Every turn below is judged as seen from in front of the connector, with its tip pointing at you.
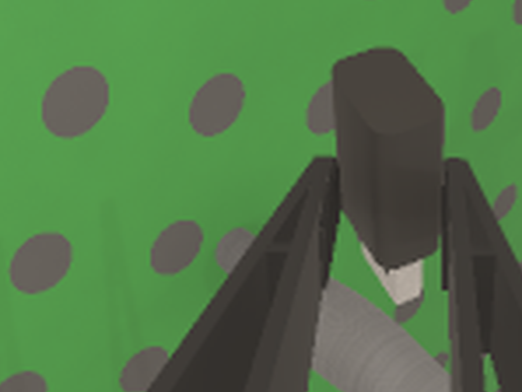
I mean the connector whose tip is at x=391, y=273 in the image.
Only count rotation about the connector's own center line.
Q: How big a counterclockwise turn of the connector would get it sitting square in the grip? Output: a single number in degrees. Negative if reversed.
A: 29
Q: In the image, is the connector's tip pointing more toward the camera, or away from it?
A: Away
